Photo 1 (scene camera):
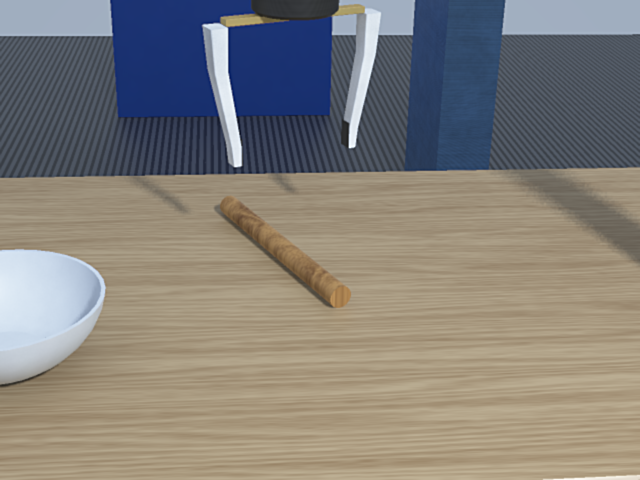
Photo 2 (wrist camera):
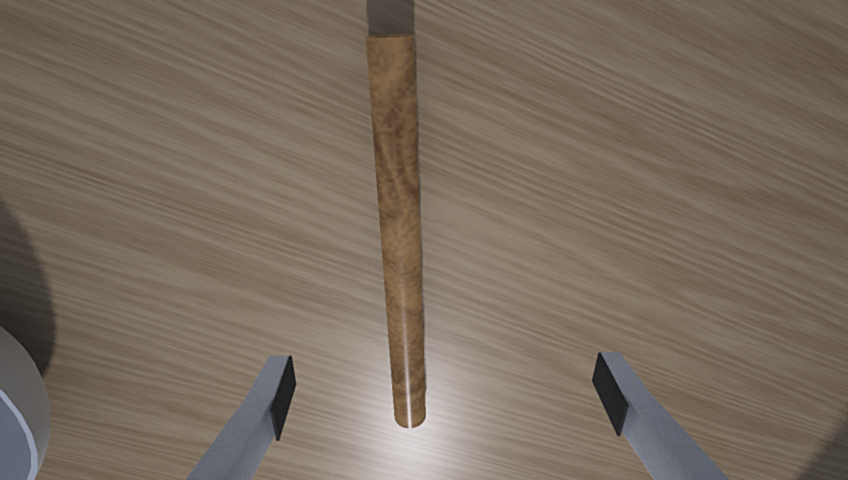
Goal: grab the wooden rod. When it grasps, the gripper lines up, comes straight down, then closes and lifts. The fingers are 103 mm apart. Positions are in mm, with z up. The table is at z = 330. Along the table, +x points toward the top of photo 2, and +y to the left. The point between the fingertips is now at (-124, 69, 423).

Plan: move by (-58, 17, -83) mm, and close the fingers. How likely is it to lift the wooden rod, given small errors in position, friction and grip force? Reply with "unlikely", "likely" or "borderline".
likely
